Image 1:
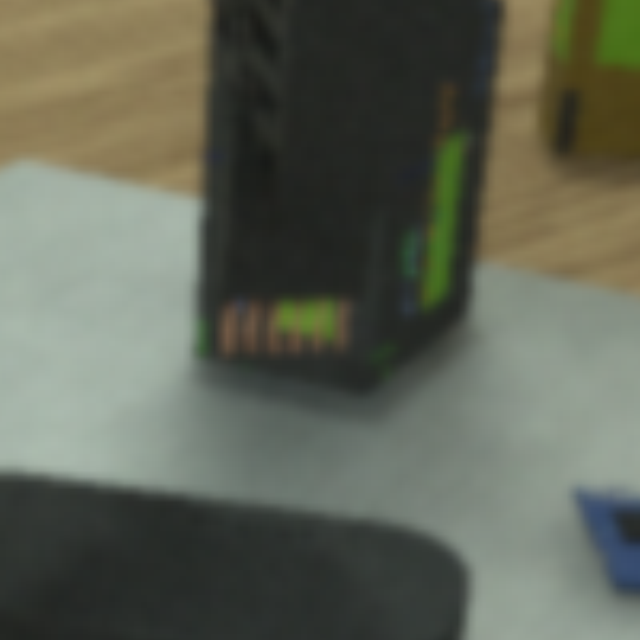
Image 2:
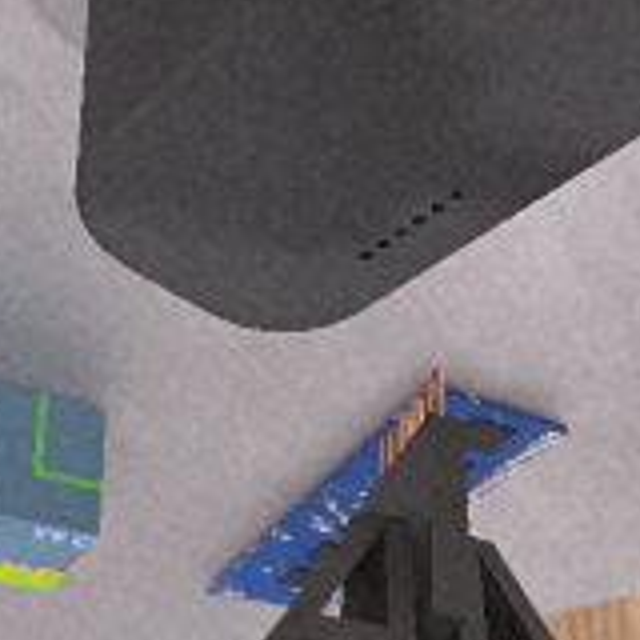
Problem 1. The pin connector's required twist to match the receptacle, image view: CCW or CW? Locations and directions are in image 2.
CW
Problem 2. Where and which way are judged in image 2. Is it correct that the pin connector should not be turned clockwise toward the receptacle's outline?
No
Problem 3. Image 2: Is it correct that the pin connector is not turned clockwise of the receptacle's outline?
Yes
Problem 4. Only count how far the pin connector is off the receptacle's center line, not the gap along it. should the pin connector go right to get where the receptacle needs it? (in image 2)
yes
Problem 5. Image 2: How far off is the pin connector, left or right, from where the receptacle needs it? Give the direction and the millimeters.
2.0 mm left
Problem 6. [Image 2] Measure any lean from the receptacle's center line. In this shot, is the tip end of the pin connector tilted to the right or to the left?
It's tilted to the right.
